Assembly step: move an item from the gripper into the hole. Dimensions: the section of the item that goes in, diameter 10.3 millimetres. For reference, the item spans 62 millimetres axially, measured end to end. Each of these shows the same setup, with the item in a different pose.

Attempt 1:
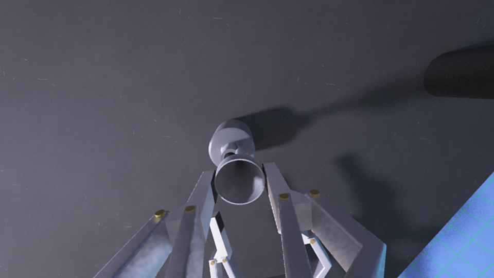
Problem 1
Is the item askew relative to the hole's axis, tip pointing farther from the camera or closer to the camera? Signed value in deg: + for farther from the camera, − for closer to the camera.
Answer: -0.5
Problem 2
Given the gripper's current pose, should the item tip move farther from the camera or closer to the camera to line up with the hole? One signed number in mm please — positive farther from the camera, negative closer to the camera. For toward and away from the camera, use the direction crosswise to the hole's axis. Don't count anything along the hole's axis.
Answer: 8.9
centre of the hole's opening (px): [230, 158]
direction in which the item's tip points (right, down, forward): [-0.04, -0.27, 0.96]

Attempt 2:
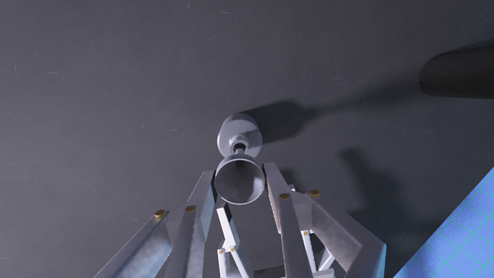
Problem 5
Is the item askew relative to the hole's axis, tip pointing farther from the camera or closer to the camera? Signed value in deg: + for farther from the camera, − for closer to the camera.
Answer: 0.0
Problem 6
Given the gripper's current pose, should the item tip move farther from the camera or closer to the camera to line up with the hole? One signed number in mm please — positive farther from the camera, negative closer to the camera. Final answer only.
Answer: 0.0
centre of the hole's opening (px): [239, 149]
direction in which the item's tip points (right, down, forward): [-0.03, -0.27, 0.96]

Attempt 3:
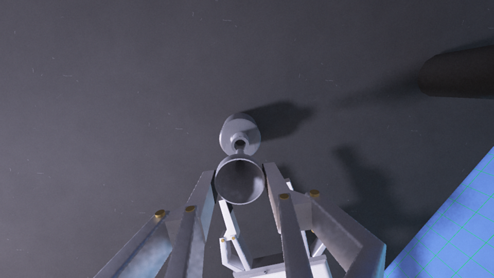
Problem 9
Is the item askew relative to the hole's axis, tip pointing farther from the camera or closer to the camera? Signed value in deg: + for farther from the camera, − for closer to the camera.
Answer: 0.2
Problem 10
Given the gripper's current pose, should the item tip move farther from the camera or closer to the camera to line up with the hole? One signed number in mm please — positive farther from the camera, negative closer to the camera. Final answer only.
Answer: 1.8
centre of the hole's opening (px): [240, 145]
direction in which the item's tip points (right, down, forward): [-0.03, -0.26, 0.96]

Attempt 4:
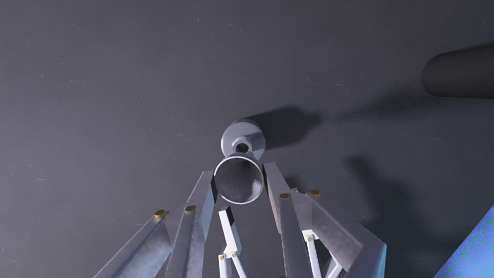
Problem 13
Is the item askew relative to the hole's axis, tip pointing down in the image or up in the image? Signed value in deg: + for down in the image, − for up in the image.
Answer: -1.3
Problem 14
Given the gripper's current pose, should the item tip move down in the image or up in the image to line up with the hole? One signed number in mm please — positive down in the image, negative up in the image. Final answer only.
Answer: -3.0
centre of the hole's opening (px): [242, 149]
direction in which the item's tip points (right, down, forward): [0.14, -0.20, 0.97]

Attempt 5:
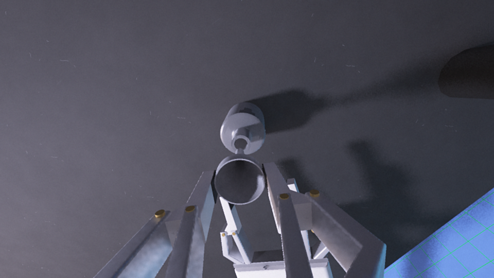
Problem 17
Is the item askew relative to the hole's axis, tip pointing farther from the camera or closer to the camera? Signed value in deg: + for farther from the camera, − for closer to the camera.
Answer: 8.7
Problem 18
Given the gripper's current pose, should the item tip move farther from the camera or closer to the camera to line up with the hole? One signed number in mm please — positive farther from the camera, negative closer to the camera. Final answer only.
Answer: -2.8
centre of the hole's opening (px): [240, 144]
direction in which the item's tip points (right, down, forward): [-0.03, -0.27, 0.96]

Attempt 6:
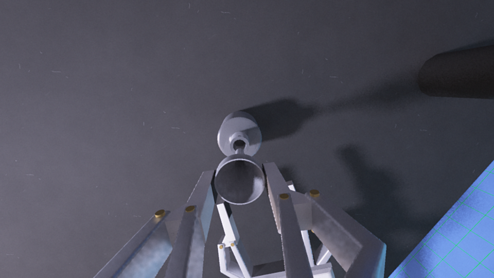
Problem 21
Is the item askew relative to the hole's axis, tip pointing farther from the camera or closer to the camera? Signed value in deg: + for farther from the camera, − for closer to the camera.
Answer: 0.0
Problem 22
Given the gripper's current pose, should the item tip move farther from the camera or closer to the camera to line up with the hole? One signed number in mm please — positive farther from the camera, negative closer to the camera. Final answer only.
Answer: -1.9
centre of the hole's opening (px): [239, 145]
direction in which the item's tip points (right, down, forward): [-0.03, -0.27, 0.96]
